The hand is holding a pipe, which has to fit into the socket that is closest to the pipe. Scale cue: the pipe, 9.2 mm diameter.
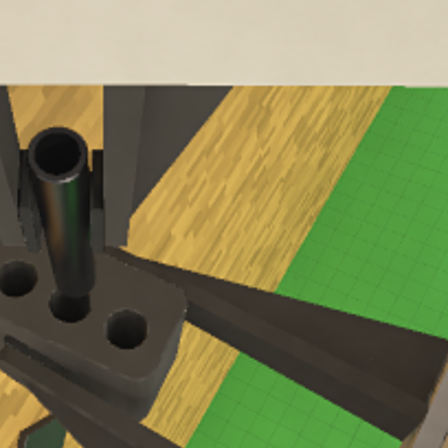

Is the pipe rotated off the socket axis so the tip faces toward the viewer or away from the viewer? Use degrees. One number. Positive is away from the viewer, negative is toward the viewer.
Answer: 11

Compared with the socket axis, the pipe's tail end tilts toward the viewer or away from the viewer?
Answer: toward

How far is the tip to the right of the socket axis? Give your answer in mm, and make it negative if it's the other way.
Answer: 1.6

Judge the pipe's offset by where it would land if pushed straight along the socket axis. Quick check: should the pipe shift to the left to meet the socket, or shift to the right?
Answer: It should shift to the left.

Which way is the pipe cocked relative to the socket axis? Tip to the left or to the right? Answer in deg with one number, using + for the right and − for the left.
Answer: 1

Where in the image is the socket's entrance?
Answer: [70, 303]

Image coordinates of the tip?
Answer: [75, 278]

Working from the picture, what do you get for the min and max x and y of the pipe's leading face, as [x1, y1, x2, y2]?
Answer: [54, 258, 96, 297]

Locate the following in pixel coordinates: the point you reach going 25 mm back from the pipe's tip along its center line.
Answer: [70, 241]

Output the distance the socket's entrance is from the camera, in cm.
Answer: 18.9 cm

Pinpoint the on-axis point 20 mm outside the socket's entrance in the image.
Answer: [67, 261]

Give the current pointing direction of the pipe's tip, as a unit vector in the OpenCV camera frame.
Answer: [0.02, 0.32, 0.95]

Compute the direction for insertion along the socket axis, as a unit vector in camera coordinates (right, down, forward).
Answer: [0.01, 0.50, 0.86]

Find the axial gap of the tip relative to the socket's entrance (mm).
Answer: 10.7

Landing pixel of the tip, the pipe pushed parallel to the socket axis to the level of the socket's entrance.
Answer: [76, 299]

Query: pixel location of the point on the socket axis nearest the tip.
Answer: [68, 282]

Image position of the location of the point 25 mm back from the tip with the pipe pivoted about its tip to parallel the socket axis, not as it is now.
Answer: [71, 218]
